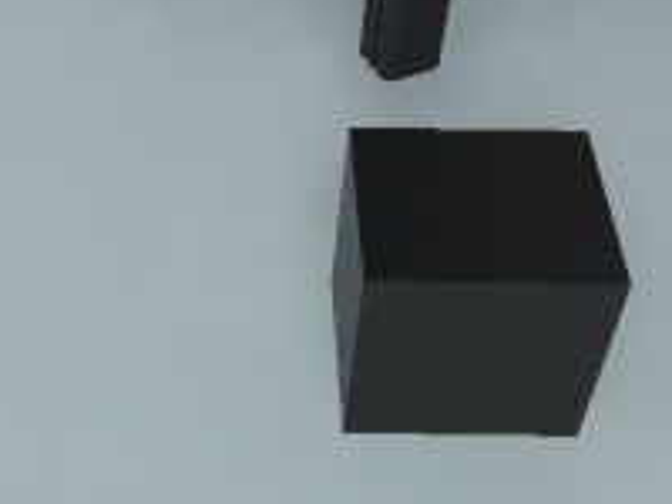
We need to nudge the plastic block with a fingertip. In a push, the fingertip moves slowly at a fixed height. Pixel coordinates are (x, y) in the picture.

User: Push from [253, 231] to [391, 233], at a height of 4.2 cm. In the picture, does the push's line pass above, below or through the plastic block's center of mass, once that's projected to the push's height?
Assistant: Through it

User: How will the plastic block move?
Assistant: It slides along with almost no turn.
